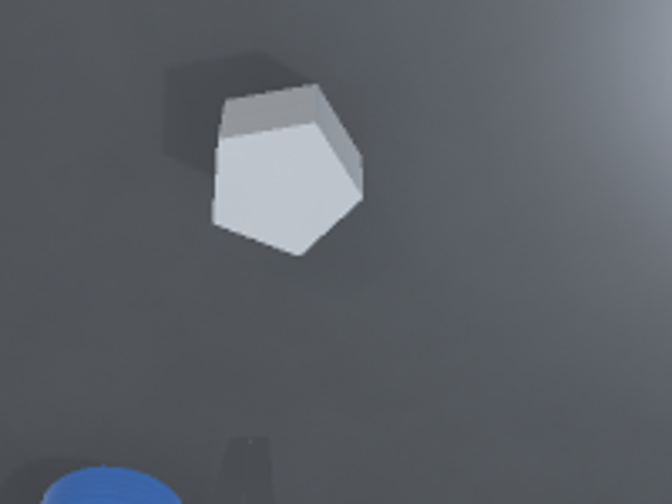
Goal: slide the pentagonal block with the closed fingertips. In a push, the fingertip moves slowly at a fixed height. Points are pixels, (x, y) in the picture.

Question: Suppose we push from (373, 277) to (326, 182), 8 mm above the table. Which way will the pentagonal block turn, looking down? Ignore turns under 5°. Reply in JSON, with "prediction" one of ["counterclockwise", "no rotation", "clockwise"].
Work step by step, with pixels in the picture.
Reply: In the picture, it goes mostly up.
The center of mass is at (283, 168). Projected to the push's height, it's at (284, 161).
The push's line passes right of the center of mass.
Pushing up, right of the center of mass, turns it counterclockwise.
Answer: {"prediction": "counterclockwise"}
